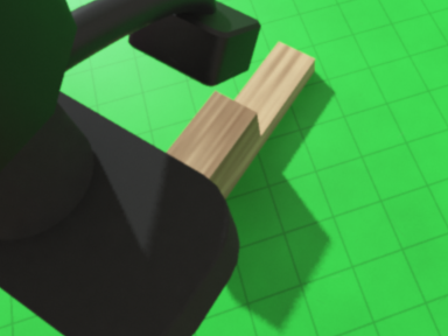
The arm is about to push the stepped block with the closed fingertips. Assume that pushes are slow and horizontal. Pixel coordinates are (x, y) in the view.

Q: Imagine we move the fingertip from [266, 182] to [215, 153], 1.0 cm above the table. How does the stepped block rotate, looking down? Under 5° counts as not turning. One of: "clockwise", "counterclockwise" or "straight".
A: clockwise
